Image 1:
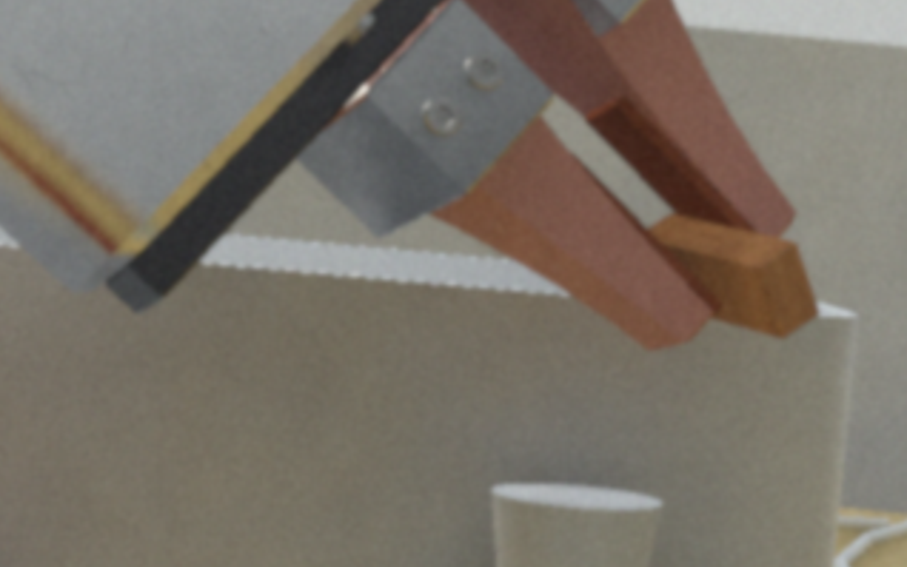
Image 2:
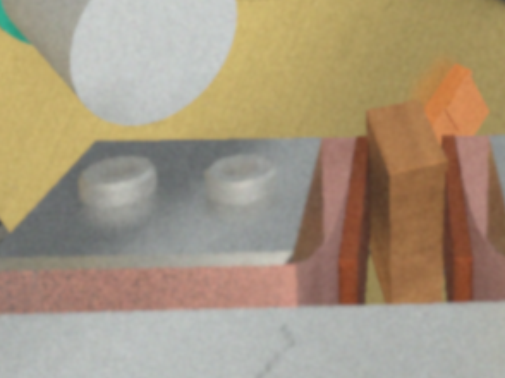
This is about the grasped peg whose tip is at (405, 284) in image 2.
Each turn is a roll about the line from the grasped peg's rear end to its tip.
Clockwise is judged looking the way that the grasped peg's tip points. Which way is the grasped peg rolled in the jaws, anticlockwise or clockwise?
anticlockwise
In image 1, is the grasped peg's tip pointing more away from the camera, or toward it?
toward
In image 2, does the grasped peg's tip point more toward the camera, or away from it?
away
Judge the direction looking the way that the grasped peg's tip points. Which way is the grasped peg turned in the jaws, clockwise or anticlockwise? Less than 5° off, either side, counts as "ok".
anticlockwise
